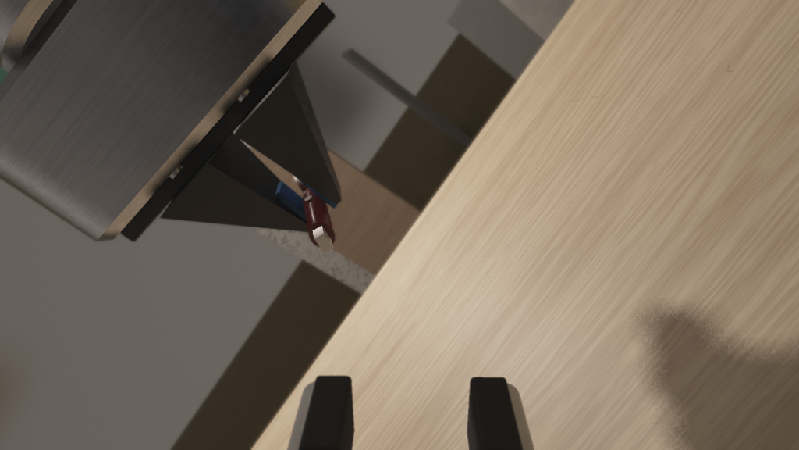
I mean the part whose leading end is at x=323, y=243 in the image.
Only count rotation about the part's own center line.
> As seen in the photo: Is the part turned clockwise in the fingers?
yes
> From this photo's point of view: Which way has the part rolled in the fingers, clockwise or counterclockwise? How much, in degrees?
clockwise, 18°
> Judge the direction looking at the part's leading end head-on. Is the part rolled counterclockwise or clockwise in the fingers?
clockwise
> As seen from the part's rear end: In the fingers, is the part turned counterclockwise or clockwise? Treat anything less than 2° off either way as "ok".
counterclockwise
